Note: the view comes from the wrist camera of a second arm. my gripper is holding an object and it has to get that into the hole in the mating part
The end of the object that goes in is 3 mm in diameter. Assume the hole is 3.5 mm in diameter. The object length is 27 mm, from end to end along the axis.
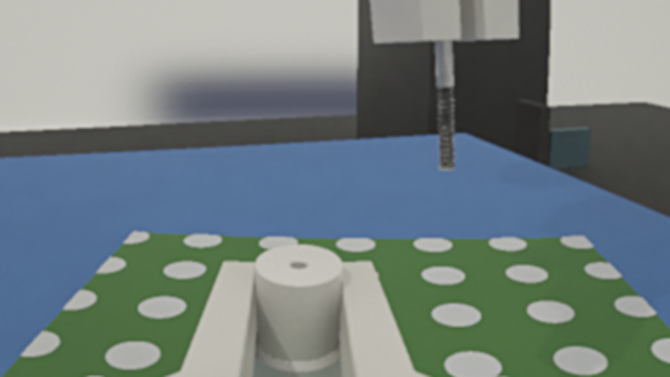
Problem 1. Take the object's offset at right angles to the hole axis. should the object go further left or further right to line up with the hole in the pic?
further left
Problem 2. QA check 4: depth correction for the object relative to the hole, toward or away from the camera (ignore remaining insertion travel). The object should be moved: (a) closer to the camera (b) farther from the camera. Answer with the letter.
b
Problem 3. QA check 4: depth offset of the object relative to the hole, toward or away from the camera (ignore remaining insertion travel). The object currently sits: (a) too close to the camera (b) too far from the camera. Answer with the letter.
a
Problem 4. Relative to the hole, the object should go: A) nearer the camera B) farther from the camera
B
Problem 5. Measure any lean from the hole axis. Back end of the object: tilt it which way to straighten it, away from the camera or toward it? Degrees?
Toward the camera, 10°
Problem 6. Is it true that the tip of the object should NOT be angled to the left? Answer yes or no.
no
